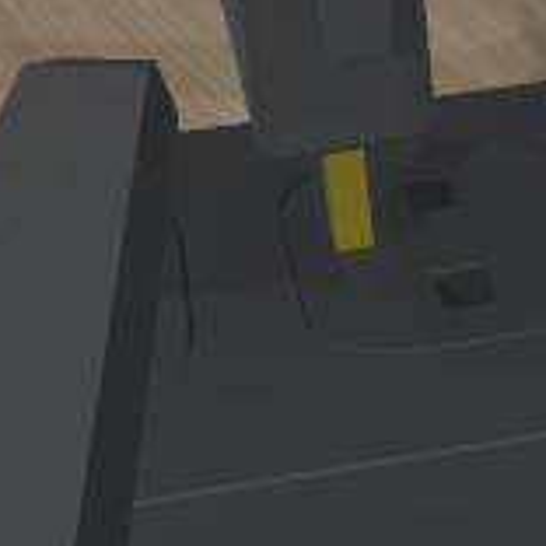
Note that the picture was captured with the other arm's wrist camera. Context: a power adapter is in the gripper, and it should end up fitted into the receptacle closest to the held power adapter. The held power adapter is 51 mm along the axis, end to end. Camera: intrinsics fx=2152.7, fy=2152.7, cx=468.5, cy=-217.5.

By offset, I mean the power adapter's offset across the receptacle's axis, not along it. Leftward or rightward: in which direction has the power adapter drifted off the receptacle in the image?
Leftward
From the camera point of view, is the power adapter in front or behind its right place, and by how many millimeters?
Behind, 2.9 mm
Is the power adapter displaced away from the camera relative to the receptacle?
Yes
